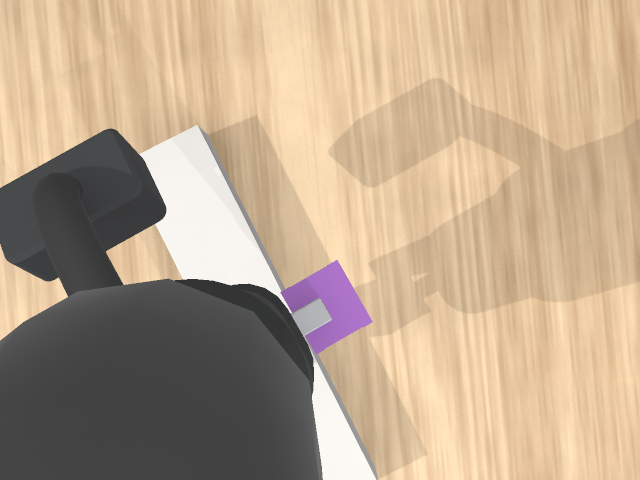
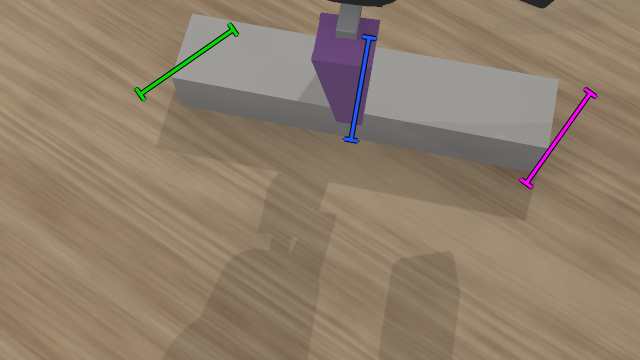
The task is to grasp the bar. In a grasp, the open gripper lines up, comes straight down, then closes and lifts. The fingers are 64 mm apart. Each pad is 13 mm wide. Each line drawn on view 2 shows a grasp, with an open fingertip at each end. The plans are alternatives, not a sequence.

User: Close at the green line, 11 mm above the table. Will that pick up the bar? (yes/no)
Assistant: no

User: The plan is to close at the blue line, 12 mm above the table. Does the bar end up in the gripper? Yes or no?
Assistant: Yes
